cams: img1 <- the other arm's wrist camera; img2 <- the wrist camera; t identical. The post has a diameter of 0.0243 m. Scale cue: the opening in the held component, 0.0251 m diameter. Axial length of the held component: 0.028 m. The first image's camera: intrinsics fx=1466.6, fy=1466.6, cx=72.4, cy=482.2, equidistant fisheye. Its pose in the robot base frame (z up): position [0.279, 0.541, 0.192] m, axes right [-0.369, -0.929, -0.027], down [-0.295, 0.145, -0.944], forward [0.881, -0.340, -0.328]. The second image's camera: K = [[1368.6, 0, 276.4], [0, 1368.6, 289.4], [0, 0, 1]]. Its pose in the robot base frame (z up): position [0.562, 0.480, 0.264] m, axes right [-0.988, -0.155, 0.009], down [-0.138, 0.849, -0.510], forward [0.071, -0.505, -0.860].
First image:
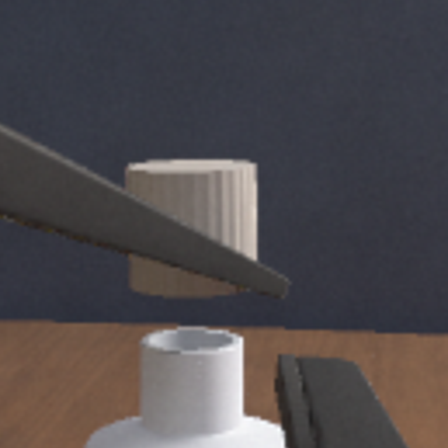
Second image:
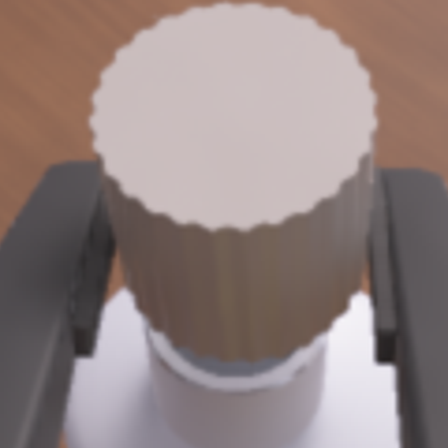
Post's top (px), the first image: (191, 339)
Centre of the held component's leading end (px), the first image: (193, 285)
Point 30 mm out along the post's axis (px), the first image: (190, 213)
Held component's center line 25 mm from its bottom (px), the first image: (191, 178)
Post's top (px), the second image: (236, 308)
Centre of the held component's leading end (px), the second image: (244, 255)
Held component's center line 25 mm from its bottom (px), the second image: (234, 127)
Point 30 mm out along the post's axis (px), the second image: (232, 172)
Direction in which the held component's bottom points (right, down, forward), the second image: [0.02, 0.51, 0.86]
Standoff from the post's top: 13.2 mm
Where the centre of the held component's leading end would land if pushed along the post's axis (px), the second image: (245, 309)
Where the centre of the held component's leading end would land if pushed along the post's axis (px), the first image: (194, 340)
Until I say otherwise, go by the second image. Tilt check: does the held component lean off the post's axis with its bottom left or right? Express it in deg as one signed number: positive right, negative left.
1.7
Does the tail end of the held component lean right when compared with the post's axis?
No
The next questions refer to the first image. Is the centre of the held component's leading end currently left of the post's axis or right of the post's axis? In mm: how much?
Right, 0.6 mm
